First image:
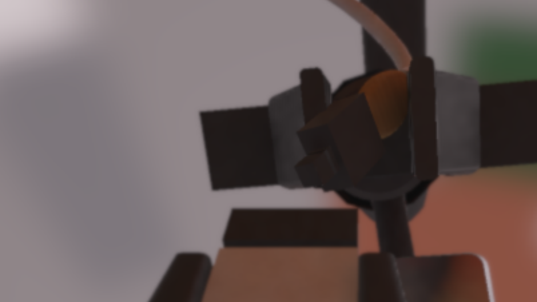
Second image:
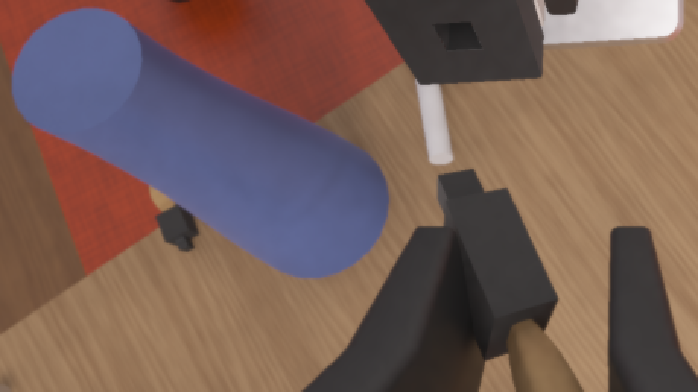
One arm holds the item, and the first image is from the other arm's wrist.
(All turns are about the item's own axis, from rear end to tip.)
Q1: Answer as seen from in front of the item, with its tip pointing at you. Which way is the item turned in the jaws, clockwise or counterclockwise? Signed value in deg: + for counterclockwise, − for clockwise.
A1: 18
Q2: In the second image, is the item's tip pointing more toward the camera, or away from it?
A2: away
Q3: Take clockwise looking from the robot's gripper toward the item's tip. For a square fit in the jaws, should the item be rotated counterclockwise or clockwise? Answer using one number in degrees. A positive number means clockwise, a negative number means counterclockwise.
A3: -18
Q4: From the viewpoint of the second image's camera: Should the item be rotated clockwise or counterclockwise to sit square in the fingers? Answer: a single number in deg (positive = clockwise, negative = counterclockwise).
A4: -18
